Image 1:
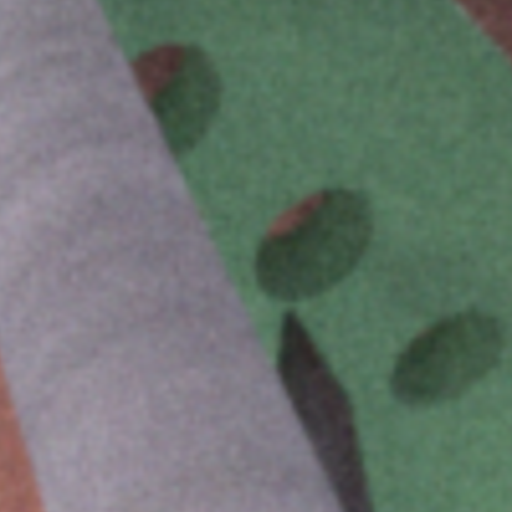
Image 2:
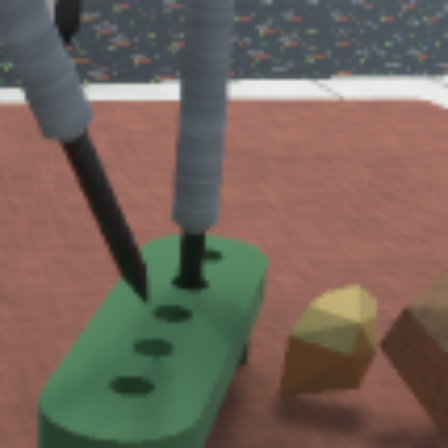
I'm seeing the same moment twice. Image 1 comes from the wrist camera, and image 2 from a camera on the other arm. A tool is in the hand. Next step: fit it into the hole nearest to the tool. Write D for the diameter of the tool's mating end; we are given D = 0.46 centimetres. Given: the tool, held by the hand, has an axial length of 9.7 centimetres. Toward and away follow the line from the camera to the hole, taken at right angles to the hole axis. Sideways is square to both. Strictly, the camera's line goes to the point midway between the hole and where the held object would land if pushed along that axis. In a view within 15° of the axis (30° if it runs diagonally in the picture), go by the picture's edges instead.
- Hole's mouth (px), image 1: (313, 246)
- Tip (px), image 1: (288, 311)
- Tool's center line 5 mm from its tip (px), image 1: (303, 386)
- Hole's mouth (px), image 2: (153, 347)
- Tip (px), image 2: (147, 302)
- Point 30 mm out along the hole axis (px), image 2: (164, 179)
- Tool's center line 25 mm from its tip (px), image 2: (96, 187)
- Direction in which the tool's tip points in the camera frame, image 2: [0.31, 0.77, 0.55]
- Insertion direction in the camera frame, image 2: [-0.07, 0.94, 0.33]
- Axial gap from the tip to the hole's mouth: 6.9 mm
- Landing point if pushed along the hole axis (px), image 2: (145, 339)
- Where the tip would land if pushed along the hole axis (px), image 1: (257, 251)

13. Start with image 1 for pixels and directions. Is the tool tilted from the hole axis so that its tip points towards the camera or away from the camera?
Towards

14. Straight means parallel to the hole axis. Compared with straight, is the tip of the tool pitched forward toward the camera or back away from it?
The tip is pitched forward toward the camera.

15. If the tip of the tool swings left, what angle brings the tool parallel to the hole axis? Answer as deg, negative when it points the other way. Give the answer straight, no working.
+13

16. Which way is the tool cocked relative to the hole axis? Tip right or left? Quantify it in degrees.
13 degrees right

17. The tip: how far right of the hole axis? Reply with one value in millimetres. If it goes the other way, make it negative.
-2.8

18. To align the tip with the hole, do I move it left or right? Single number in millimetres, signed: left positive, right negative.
-2.8

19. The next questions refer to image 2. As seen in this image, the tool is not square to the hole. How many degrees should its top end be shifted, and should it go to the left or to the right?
22 degrees, to the right

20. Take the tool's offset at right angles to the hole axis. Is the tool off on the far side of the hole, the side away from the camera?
Yes
